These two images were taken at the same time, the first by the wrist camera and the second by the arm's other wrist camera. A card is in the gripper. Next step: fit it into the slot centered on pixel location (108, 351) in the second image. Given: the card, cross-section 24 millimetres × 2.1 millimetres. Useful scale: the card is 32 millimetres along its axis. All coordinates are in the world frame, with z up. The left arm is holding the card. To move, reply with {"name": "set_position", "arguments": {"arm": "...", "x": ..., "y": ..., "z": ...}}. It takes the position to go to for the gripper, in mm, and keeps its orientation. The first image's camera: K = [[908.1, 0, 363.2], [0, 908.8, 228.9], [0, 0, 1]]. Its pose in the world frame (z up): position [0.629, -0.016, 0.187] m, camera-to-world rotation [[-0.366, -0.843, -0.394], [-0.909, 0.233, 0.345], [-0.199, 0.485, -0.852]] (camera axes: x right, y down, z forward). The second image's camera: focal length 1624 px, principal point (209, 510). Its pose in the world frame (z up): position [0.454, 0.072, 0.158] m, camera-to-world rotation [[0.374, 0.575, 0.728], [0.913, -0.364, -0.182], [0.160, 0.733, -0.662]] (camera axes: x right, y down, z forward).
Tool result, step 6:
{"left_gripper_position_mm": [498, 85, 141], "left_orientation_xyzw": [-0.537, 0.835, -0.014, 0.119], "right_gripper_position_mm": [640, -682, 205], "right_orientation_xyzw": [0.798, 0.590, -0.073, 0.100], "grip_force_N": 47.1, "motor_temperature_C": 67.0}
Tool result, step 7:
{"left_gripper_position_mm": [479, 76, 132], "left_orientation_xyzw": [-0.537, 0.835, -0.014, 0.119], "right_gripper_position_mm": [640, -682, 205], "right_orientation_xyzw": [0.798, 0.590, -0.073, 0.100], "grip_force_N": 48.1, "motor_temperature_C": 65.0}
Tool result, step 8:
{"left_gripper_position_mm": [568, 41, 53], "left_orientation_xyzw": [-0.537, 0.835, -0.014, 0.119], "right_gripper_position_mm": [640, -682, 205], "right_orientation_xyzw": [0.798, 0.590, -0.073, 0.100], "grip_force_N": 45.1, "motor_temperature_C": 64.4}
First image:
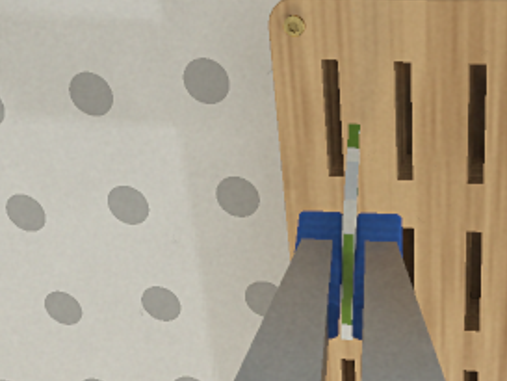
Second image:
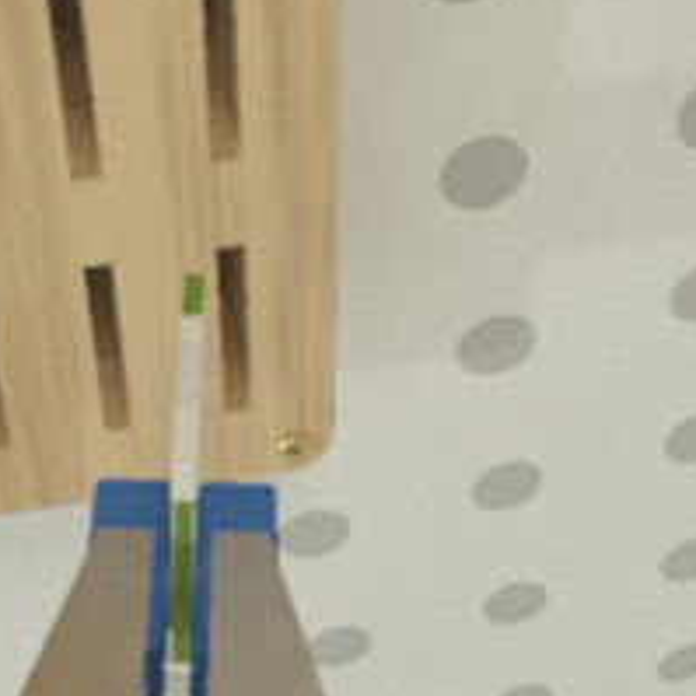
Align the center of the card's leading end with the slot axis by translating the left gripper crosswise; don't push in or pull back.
{"name": "set_position", "arguments": {"arm": "left", "x": 571, "y": 31, "z": 53}}
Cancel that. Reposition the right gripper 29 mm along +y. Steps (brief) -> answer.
Now at [640, -682, 205]
Move by [0, 29, 0]
x: 640 + 0 = 640
y: -682 + 29 = -653
z: 205 + 0 = 205
Answer: {"name": "set_position", "arguments": {"arm": "right", "x": 640, "y": -653, "z": 205}}
